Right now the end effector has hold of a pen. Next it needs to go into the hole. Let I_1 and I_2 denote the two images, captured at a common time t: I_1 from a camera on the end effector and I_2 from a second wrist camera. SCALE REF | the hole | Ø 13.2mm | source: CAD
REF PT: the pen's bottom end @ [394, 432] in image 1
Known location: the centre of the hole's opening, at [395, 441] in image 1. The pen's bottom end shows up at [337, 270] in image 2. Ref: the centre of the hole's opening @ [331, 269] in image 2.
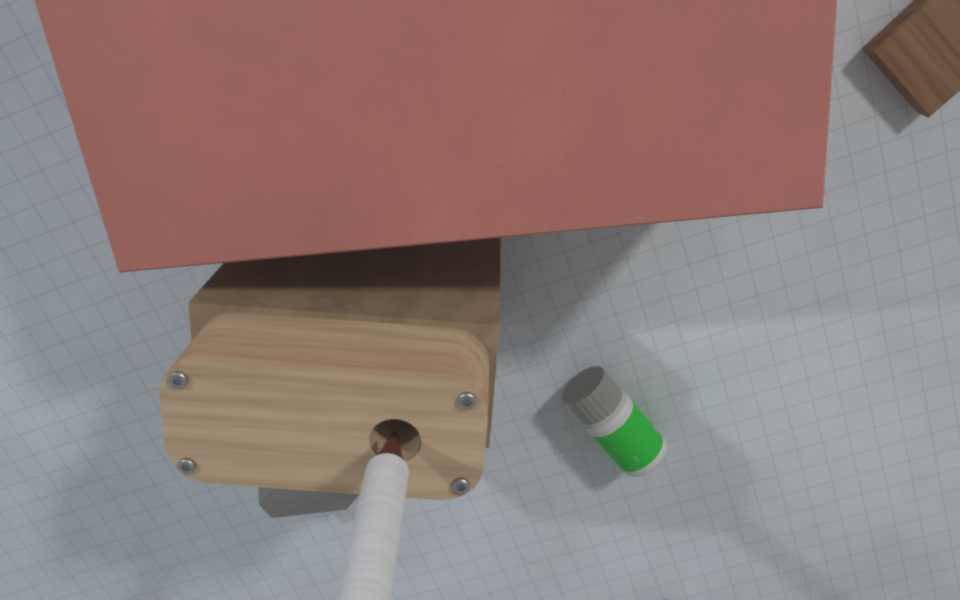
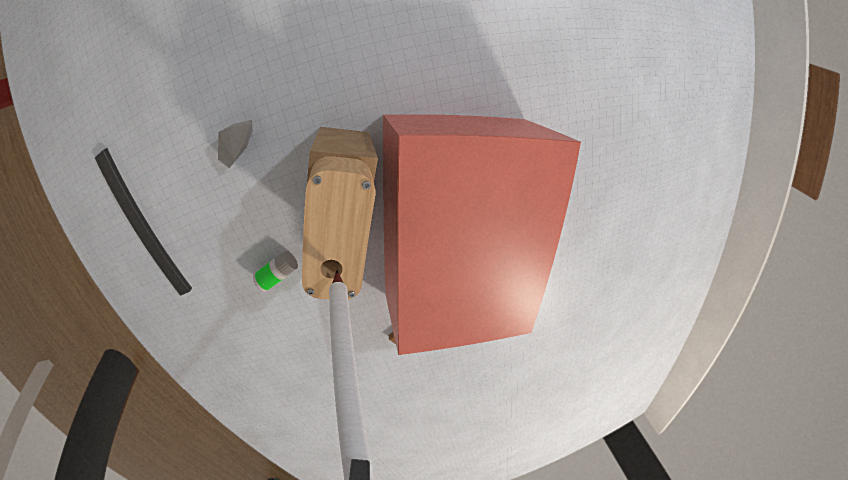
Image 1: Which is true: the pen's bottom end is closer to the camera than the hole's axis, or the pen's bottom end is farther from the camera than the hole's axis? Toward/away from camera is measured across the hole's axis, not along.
Closer
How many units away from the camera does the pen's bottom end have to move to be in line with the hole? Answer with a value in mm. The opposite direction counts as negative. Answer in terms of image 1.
3.4
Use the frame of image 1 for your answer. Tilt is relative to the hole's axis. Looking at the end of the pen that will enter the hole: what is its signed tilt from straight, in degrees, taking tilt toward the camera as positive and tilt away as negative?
-2°
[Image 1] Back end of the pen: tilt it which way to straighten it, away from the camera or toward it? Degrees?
Away from the camera, 2°
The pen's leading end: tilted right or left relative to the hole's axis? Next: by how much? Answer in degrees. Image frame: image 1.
1 degree left
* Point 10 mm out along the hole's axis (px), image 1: [390, 464]
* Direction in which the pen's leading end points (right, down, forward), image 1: [0.00, -0.38, 0.93]
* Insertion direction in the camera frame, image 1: [0.03, -0.40, 0.91]
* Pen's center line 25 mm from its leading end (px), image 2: [338, 298]
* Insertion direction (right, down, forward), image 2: [-0.22, -0.49, 0.84]
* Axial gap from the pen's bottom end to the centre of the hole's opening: 1.2 mm
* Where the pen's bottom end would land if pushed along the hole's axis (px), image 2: [337, 269]
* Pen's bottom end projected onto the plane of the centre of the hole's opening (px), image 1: [395, 429]
